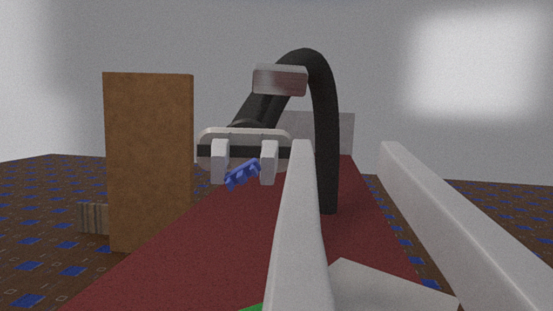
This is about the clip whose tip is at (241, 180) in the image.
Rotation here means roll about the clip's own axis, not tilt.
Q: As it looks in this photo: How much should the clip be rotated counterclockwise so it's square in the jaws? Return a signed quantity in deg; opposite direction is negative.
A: -32

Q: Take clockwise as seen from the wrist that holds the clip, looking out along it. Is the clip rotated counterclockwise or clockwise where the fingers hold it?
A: clockwise

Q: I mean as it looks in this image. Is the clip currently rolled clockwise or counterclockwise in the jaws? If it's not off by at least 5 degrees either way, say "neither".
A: counterclockwise

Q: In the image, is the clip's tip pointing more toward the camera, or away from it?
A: toward
